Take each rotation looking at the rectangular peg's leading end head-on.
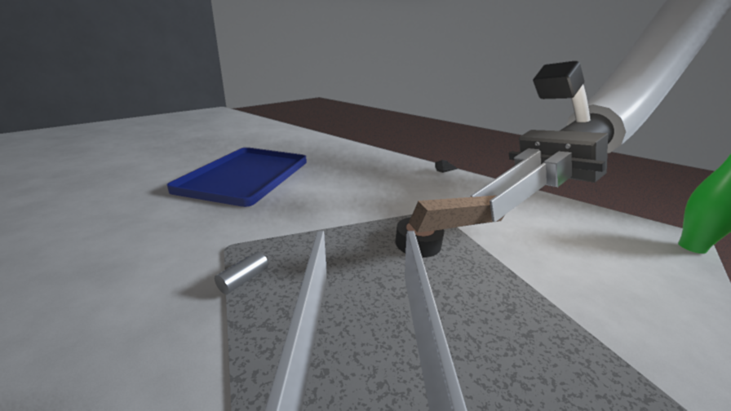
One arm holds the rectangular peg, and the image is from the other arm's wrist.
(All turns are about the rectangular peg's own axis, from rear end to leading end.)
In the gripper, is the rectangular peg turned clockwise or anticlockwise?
clockwise
